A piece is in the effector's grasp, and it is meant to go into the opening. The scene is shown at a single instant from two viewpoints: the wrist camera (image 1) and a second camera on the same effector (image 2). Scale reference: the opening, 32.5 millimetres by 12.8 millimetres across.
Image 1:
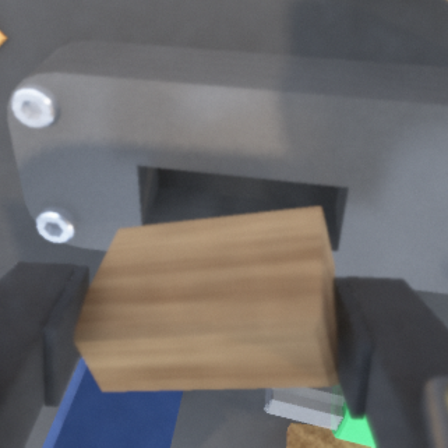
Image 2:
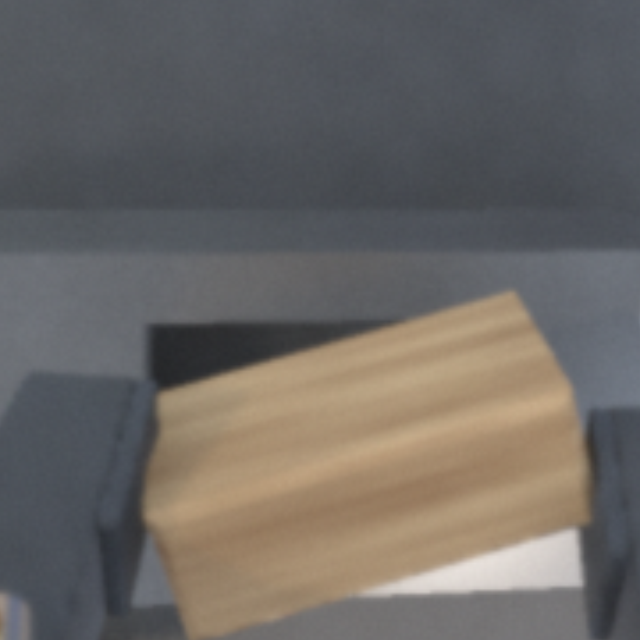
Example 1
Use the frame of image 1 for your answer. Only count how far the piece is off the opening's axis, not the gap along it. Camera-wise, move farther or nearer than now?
Nearer

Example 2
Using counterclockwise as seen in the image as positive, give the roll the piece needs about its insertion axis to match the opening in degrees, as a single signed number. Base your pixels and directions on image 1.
-16

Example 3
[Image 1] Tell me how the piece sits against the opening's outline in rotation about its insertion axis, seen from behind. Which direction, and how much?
Counterclockwise, 16 degrees

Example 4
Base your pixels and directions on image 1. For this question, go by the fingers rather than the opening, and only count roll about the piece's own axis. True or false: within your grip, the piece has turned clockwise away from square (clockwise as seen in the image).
False

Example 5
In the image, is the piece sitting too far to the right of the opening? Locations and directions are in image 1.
No

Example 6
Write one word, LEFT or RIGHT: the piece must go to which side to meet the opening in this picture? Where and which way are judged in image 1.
RIGHT
